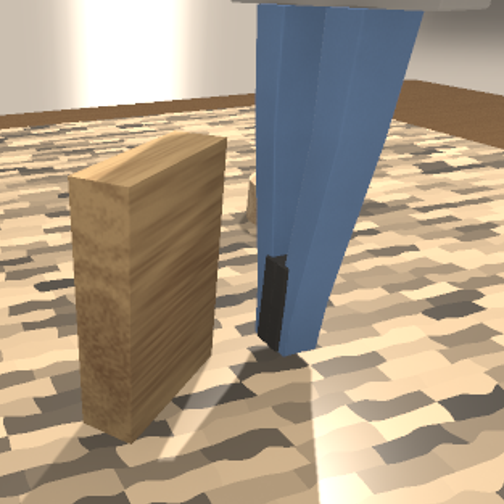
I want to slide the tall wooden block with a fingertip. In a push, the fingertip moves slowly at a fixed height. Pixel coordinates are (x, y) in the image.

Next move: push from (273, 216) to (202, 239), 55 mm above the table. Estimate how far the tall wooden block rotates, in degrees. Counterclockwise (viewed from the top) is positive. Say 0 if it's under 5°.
0
